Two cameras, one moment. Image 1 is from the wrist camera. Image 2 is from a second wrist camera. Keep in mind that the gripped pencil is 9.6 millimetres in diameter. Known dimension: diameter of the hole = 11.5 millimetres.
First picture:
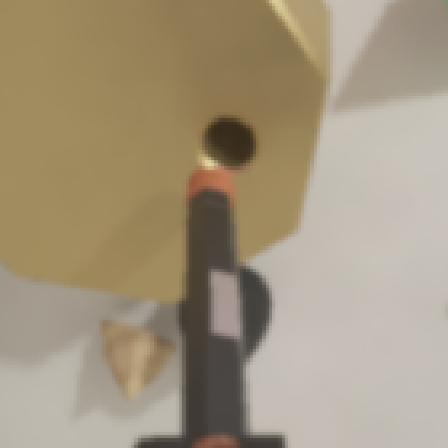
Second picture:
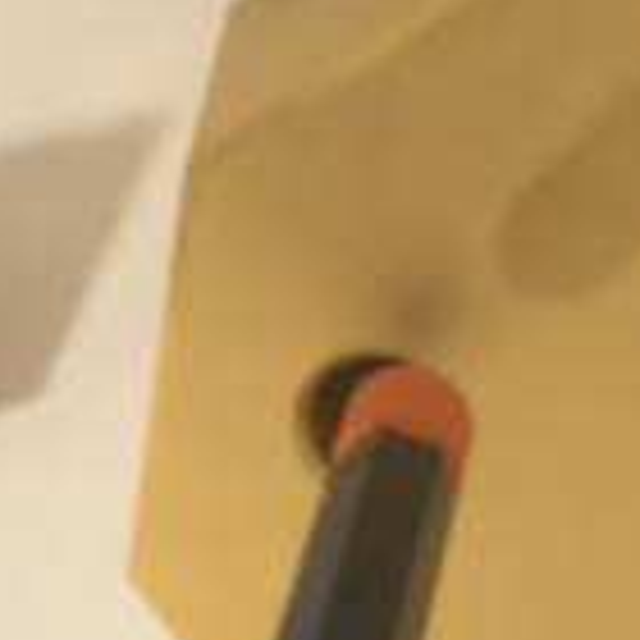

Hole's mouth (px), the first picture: (228, 146)
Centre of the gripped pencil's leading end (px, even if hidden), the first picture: (210, 186)
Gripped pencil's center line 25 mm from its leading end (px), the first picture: (211, 241)
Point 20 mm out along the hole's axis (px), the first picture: (219, 190)
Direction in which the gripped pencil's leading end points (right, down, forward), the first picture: [-0.13, -0.55, 0.82]
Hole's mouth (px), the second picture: (377, 427)
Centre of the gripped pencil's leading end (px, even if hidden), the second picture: (413, 418)
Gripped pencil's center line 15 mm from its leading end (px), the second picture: (386, 514)
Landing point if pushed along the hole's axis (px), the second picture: (415, 372)
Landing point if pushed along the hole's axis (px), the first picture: (215, 167)
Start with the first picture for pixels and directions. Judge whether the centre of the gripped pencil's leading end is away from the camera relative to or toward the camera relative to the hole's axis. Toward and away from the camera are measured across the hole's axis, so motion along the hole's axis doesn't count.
Away
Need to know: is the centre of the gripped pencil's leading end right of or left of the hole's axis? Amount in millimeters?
Left, 1.8 mm
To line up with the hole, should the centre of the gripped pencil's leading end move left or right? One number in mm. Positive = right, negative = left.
1.8
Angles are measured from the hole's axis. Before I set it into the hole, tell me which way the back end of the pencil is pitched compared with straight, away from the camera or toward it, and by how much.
Toward the camera by 5°
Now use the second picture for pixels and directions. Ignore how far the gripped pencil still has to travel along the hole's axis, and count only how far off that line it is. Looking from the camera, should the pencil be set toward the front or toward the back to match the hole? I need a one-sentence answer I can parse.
It should be set toward the back.
